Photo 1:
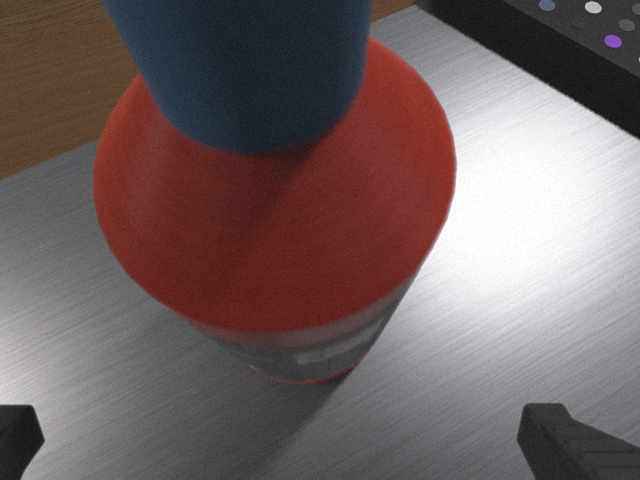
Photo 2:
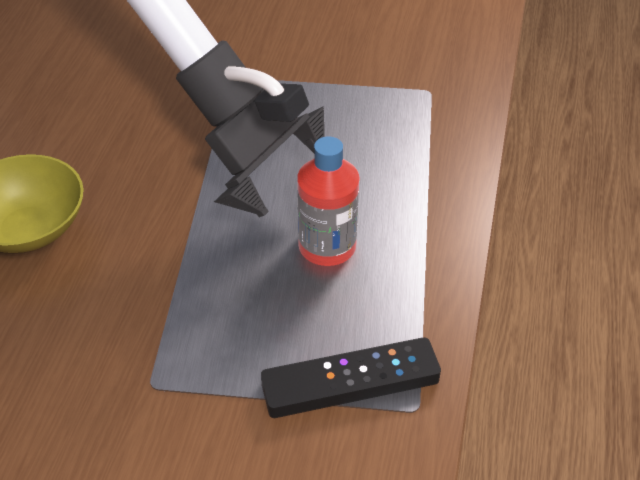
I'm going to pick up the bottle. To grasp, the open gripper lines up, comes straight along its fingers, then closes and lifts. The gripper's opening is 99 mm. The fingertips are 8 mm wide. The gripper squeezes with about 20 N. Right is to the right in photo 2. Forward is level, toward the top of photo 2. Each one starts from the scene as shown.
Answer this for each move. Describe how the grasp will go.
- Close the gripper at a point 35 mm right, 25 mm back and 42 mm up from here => It's held firmly, and lifts cleanly.
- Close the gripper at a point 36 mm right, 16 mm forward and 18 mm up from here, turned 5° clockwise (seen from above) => A finger hits the bottle on the way in.
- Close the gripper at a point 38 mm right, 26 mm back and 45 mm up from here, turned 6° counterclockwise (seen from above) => It's held firmly, and lifts cleanly.
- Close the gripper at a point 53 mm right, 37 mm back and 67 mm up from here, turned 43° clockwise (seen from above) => It's held firmly, and lifts cleanly.
